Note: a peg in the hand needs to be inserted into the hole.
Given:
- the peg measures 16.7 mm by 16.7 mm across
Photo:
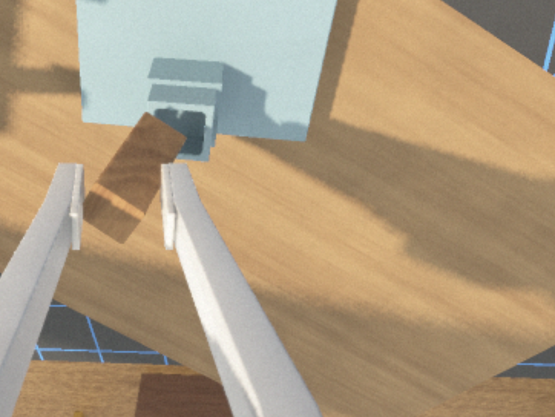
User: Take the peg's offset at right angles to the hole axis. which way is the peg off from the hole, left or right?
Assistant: left

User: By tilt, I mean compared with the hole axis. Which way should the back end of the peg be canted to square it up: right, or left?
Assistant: It should be canted right.

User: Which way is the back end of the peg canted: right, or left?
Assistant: It's canted left.

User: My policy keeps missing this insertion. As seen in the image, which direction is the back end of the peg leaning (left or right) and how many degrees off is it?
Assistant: Left, 12 degrees

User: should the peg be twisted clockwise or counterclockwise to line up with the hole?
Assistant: counterclockwise

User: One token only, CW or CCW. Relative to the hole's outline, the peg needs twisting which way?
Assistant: CCW

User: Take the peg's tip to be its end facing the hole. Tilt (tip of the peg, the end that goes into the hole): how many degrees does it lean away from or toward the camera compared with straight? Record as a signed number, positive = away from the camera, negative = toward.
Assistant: -4°

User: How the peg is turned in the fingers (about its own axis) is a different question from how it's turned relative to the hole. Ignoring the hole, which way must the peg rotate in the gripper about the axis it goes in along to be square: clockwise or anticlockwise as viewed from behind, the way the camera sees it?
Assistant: anticlockwise

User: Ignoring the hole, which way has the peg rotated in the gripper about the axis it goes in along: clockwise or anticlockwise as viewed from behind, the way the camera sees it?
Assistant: clockwise

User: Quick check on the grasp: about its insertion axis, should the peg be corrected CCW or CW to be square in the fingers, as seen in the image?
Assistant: CCW

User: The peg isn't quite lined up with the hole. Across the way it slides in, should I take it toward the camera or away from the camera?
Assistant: away
